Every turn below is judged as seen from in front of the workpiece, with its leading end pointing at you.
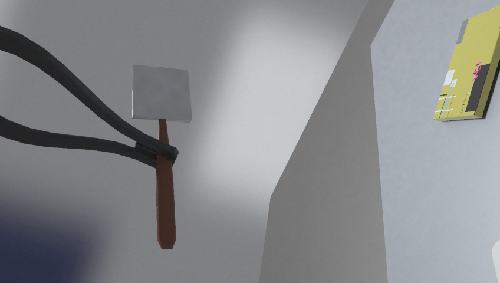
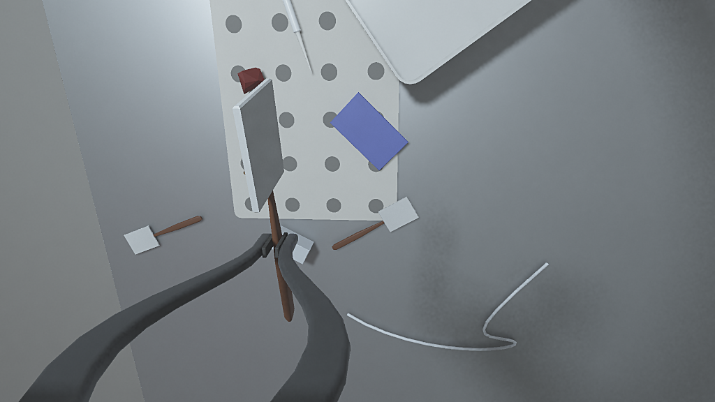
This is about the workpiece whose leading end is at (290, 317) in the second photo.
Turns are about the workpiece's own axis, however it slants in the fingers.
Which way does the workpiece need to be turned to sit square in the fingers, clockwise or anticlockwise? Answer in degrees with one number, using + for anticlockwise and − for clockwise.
-8
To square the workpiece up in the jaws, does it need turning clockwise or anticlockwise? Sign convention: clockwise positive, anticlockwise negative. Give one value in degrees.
8
